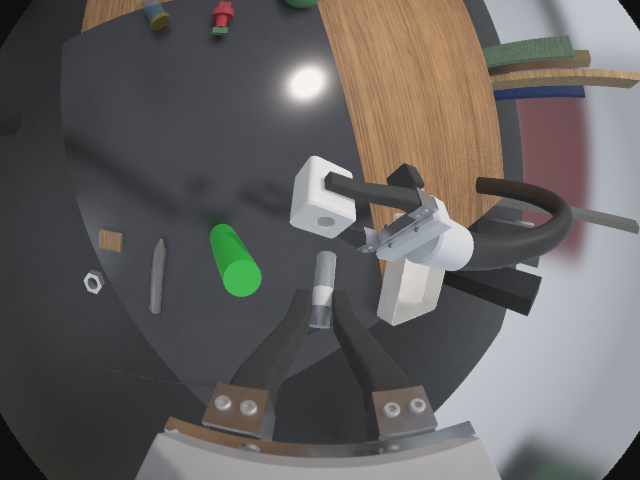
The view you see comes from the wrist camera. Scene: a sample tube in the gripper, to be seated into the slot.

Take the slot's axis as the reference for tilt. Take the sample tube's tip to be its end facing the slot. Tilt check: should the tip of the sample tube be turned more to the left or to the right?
left
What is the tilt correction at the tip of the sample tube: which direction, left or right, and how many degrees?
Left, 5°
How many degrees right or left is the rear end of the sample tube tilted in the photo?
5° left.
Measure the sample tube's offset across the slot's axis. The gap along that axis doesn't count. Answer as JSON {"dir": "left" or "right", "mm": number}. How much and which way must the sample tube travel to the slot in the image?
{"dir": "left", "mm": 1.1}
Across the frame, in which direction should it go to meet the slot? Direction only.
left
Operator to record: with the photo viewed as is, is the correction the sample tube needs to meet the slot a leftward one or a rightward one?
Leftward
